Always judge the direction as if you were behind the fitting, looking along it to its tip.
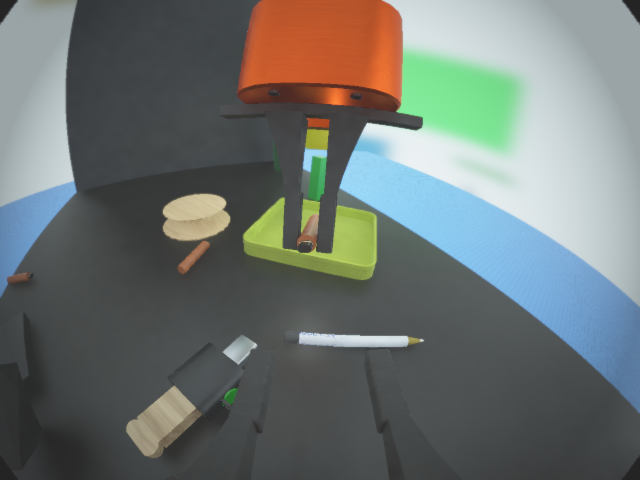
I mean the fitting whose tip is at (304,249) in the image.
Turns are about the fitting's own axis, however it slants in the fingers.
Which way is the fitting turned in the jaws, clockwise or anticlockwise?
Clockwise

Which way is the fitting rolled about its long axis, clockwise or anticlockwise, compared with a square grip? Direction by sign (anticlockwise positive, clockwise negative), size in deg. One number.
-8.7
